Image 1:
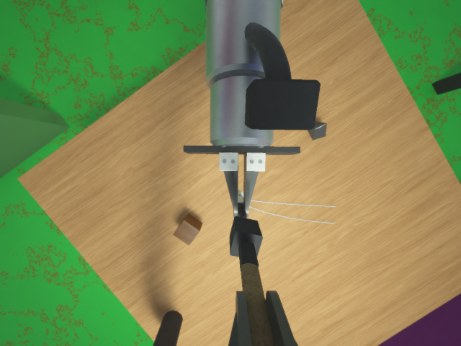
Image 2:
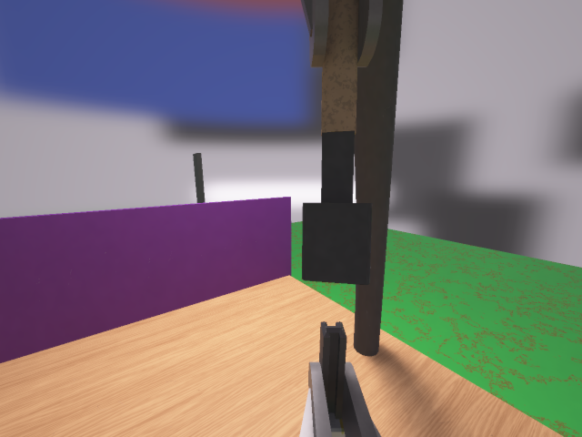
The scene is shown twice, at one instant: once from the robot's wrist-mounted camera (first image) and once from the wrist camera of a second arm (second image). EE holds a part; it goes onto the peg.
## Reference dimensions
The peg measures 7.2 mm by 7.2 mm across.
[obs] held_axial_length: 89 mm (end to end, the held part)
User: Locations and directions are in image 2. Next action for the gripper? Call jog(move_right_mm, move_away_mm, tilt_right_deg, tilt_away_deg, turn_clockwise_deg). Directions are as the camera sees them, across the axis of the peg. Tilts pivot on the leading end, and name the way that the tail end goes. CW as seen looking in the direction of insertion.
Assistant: jog(0.2, -4.1, 2, -10, -12)

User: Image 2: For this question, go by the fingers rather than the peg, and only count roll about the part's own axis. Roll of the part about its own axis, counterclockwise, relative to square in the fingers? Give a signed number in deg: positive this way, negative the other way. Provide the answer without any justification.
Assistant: -12
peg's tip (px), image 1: (242, 217)
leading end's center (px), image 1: (243, 228)
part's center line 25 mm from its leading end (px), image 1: (246, 248)
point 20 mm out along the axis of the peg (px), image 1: (244, 225)
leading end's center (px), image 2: (335, 274)
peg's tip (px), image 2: (333, 326)
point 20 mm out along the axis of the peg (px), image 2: (336, 268)
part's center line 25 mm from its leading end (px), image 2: (337, 194)
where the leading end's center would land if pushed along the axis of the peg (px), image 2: (333, 318)
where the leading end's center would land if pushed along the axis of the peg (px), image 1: (241, 222)

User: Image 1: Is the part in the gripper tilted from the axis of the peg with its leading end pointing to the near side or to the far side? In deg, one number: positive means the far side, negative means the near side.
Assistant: -10
